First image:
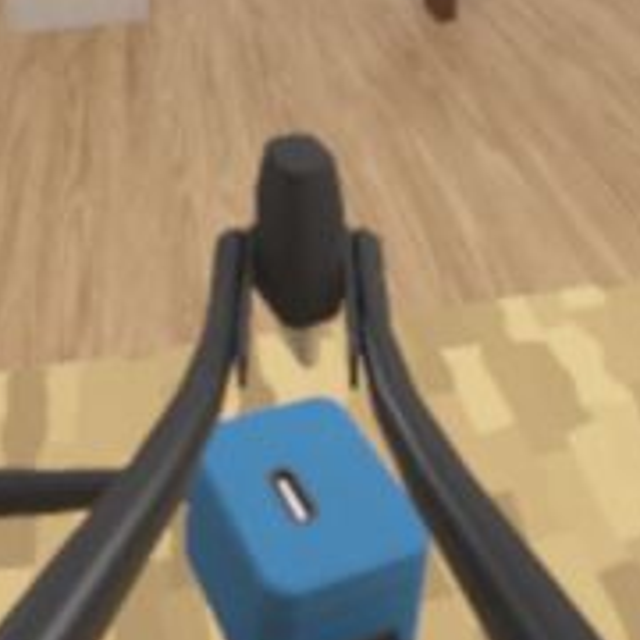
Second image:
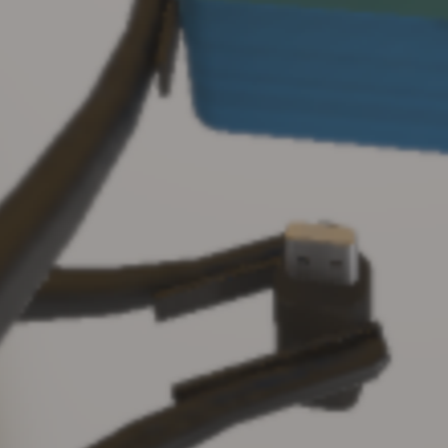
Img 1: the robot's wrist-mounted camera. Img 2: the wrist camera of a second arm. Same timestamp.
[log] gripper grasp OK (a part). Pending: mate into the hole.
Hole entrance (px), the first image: [292, 494]
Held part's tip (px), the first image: [298, 348]
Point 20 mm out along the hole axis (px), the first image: [304, 365]
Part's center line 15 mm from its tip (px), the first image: [298, 242]
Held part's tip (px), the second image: [320, 232]
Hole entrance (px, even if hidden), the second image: [333, 71]
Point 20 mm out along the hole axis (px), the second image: [338, 193]
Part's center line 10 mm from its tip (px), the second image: [322, 291]
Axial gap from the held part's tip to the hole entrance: 24.3 mm
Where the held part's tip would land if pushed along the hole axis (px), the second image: [312, 85]
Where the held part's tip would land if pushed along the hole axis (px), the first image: [284, 509]

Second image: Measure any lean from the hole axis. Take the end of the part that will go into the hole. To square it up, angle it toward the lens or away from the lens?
Toward the lens

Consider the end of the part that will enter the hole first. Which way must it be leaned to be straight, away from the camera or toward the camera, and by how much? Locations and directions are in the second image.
Toward the camera, 4.2°

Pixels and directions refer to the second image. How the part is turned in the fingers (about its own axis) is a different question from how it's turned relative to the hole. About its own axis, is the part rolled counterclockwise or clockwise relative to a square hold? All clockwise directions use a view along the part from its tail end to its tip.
Counterclockwise

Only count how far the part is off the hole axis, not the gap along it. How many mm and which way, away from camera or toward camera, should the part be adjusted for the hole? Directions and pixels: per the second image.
1.7 mm away from the camera.

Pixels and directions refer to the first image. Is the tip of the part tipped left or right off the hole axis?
Right

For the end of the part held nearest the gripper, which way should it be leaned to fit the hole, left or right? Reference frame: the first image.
right
